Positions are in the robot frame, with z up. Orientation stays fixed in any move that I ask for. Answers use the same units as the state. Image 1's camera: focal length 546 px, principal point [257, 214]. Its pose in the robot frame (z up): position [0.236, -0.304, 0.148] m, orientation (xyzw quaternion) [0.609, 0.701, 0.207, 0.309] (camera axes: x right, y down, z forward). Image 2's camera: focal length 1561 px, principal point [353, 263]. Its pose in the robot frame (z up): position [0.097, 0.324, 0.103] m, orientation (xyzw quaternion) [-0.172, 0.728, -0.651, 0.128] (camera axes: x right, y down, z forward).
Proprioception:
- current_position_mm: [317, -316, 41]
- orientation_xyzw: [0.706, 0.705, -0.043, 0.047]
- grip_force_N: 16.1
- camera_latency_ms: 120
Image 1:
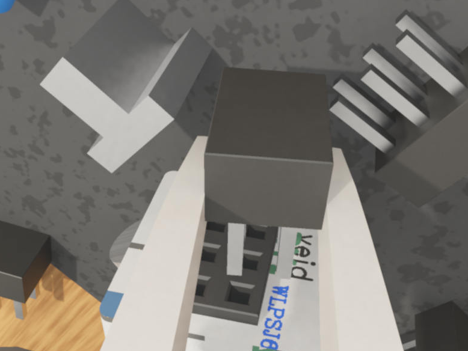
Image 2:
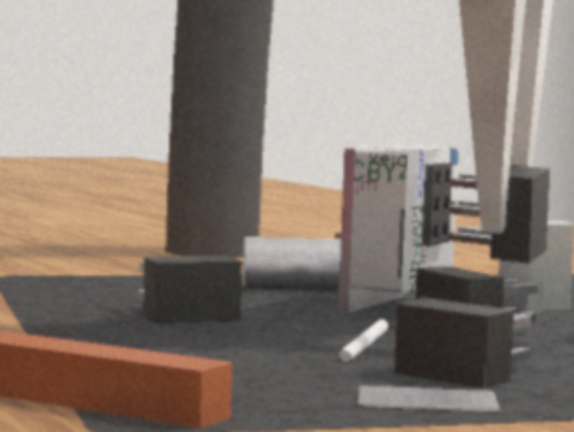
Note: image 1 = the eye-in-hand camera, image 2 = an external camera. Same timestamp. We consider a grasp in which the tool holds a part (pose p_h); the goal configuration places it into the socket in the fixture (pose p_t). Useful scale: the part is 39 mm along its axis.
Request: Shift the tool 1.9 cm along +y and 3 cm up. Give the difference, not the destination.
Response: [0, 19, 30]
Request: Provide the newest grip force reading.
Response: 16.1 N
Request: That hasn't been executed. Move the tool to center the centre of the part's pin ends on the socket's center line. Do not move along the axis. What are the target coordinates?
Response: [317, -325, 41]
